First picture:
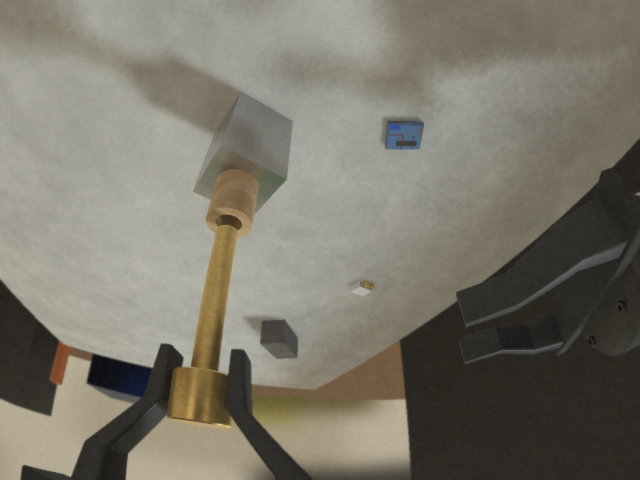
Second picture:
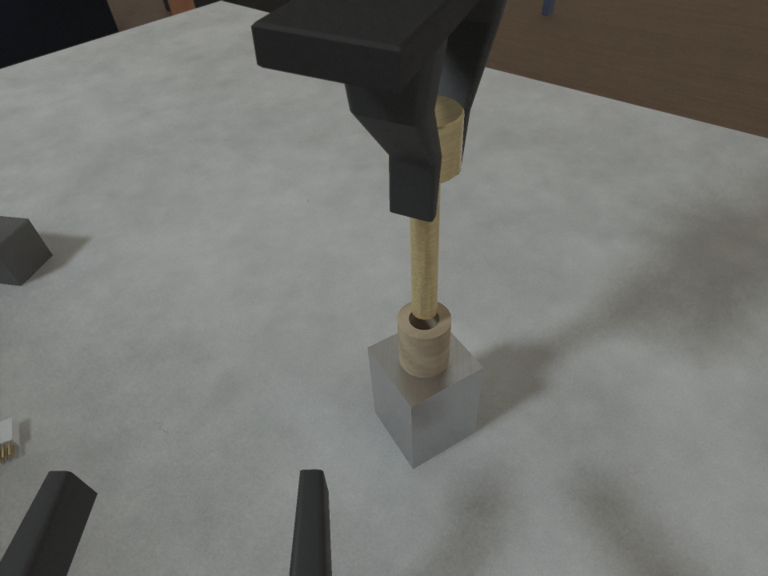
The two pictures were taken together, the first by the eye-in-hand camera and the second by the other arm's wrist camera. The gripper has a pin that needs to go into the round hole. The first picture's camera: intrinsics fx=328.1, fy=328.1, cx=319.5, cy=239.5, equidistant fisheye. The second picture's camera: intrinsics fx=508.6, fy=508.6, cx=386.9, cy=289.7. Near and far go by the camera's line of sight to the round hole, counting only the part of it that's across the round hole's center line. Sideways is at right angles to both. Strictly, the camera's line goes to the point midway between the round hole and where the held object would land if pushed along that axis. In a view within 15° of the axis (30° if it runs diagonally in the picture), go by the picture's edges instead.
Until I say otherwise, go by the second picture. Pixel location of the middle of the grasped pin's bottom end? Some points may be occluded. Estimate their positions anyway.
(424, 312)
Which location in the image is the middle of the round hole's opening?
(424, 318)
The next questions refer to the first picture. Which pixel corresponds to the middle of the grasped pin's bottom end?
(227, 229)
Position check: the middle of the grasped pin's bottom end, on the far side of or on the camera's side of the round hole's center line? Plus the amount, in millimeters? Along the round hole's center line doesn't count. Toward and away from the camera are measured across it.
Camera's side, 0.2 mm
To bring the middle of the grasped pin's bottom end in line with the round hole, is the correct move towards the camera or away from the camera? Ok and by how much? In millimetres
Away, 0.2 mm
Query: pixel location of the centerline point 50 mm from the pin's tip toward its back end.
(206, 353)
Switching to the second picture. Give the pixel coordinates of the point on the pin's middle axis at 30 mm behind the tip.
(424, 245)
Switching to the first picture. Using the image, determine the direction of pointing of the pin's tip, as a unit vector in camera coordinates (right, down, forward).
[-0.01, -0.80, 0.60]
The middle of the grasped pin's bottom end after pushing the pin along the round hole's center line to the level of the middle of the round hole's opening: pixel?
(228, 223)
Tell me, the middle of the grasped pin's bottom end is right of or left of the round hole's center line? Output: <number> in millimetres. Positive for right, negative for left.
0.1
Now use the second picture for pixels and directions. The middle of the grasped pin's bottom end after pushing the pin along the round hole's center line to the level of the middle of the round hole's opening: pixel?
(424, 318)
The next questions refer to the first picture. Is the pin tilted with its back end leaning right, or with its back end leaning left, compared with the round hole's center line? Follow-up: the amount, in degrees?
0°
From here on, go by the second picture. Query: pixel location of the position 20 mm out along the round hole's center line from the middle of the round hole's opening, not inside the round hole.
(424, 276)
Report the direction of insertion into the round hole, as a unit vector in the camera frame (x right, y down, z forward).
[0.05, 0.72, 0.70]
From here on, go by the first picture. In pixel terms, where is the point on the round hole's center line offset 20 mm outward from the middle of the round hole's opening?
(220, 265)
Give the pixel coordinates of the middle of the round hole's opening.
(228, 223)
